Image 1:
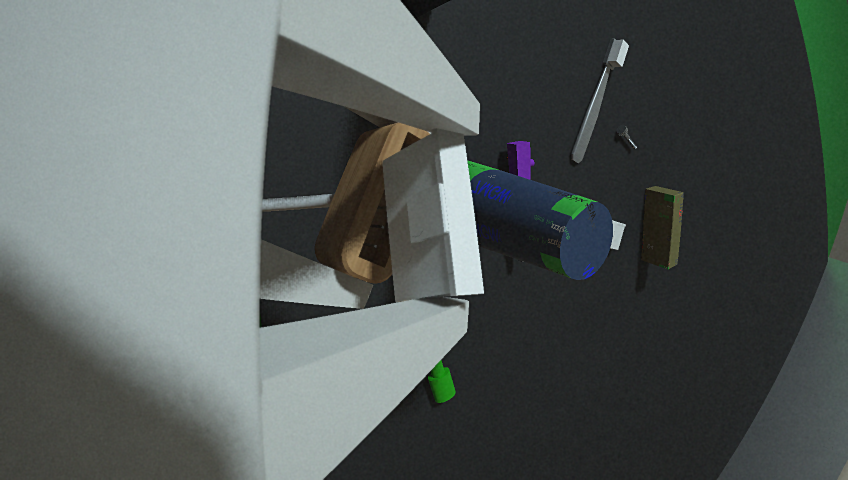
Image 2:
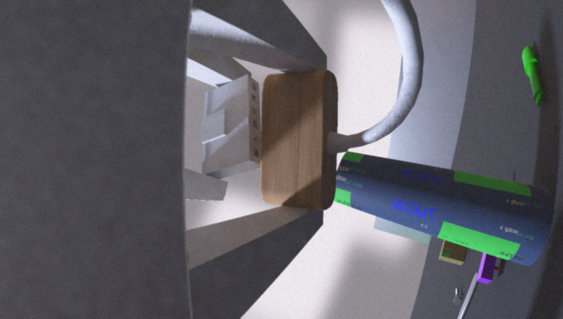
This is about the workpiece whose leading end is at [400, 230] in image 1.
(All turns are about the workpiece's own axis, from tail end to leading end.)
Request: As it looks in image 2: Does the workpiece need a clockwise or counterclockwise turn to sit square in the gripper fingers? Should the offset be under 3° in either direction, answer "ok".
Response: ok
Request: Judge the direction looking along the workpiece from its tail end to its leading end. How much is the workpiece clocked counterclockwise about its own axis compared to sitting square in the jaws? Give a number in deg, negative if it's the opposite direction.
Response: -1
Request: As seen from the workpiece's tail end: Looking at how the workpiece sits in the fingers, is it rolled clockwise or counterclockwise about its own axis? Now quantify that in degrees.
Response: clockwise, 1°
